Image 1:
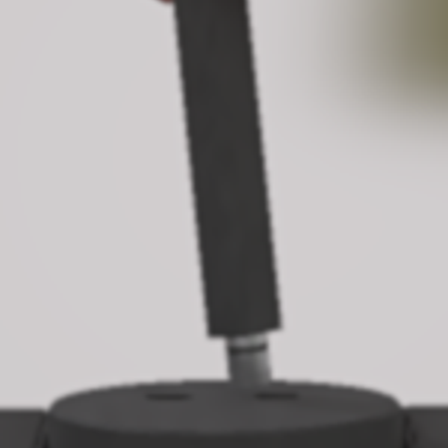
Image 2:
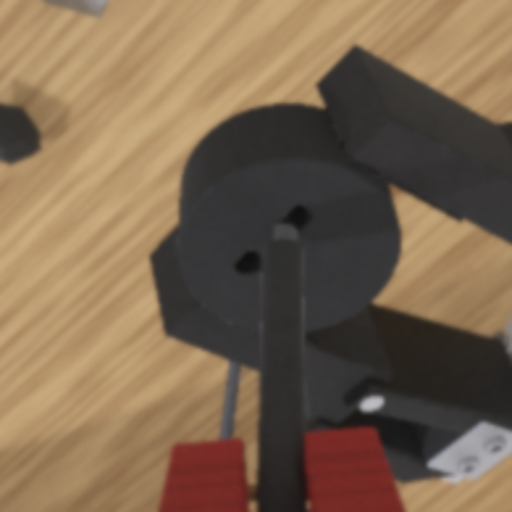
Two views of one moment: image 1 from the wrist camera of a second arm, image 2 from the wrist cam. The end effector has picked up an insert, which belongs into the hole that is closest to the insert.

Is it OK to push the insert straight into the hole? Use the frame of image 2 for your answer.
No. Tilt the insert's back end 4.2 degrees right and 3.7 degrees toward the camera, pivoting on its leading end. Twist it 43.5 degrees clockwise, as seen from its back end. Move the insert 2.1 mm right and 2.0 mm toward the camera. Then push it straight in.
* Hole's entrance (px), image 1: (279, 395)
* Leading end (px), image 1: (250, 385)
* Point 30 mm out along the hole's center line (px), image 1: (277, 103)
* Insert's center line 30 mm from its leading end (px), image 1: (220, 94)
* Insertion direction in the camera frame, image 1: [0.01, 1.00, -0.03]
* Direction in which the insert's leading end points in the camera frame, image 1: [0.10, 0.99, -0.03]
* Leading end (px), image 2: (283, 234)
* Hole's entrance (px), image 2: (295, 217)
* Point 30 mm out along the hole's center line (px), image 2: (312, 359)
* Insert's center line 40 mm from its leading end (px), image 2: (282, 455)
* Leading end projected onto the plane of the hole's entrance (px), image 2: (282, 229)
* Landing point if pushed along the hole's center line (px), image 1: (250, 395)
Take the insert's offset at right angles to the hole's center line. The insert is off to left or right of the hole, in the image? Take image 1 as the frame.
Left
